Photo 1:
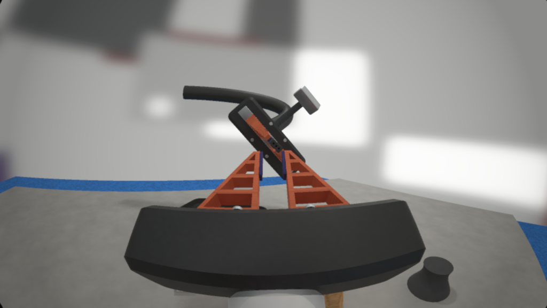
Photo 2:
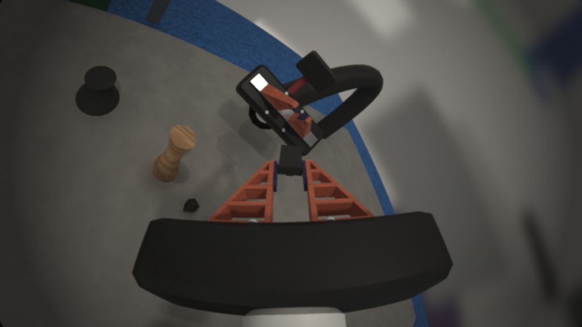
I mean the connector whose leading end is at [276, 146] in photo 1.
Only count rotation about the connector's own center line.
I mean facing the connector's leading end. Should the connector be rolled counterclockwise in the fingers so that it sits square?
No
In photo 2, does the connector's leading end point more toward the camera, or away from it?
Away
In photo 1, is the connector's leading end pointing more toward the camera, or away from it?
Toward
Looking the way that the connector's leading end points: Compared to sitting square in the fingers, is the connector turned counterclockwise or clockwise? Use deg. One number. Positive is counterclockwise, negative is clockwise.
-6
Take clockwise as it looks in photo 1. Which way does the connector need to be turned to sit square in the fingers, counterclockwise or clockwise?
Clockwise
